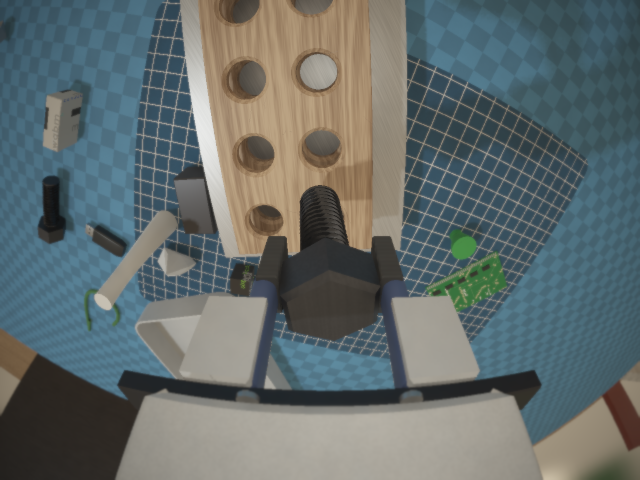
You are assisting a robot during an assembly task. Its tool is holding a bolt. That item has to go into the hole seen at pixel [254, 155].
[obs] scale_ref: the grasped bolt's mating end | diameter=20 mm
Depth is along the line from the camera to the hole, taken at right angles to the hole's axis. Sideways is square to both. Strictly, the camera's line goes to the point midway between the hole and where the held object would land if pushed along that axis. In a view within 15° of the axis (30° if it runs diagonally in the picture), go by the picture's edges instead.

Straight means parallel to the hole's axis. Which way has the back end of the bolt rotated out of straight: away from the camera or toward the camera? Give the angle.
Away from the camera, 4°

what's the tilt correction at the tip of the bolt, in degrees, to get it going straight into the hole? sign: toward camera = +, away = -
-4°

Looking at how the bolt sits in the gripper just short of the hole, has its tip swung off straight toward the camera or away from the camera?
Its tip has swung 4° toward the camera.

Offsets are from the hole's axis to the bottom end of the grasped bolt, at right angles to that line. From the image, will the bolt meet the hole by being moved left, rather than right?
Yes

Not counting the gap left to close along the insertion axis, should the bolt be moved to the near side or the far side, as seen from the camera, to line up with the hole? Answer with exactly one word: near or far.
near

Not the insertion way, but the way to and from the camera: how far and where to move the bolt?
5.2 mm closer to the camera

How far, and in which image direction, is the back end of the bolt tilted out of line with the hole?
7° to the right

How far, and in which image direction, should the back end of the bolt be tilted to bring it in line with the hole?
7° to the left

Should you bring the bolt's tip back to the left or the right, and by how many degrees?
The right, 7°
